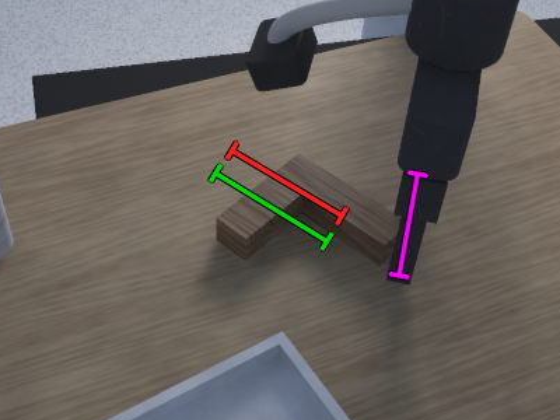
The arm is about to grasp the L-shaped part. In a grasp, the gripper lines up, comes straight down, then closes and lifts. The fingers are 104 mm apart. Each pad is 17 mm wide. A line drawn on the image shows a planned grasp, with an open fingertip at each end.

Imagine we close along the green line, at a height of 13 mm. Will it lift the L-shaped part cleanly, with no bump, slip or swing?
Yes
